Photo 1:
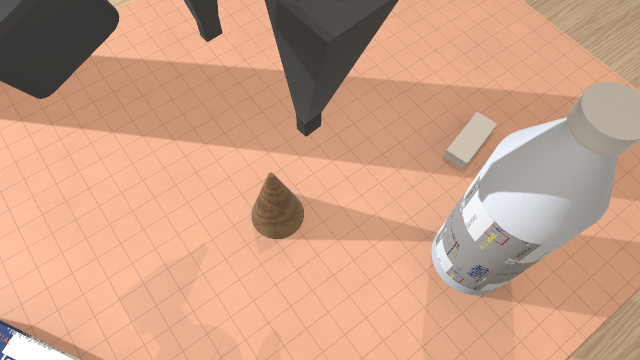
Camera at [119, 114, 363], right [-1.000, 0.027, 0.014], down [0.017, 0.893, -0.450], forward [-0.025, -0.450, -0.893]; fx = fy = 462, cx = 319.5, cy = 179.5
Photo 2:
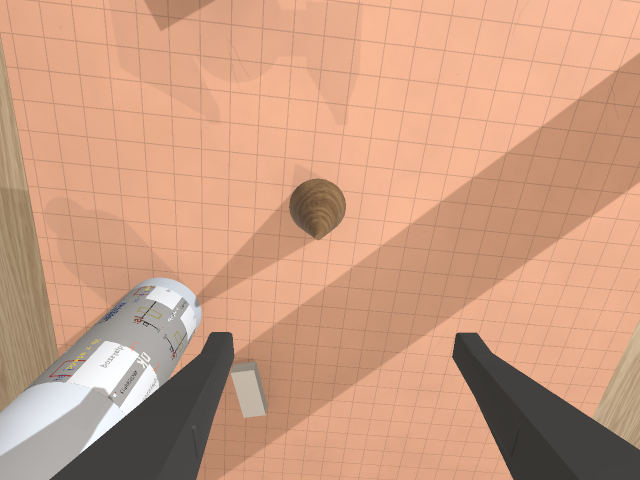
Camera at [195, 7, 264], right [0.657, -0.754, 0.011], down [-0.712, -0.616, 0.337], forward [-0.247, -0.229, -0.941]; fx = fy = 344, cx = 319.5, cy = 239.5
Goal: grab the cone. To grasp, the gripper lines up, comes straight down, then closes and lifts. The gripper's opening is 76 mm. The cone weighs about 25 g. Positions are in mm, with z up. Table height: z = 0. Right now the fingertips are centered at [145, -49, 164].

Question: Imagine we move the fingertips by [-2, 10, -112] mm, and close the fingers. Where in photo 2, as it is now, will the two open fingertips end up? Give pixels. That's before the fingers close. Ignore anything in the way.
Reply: [258, 229] and [375, 230]

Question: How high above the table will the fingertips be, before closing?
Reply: 52 mm

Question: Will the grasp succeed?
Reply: Yes

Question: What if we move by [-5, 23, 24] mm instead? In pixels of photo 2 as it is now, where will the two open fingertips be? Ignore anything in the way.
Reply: [130, 366] and [415, 365]

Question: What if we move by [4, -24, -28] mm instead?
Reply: [298, 329] and [472, 329]

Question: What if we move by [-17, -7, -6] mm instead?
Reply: [226, 374] and [427, 374]
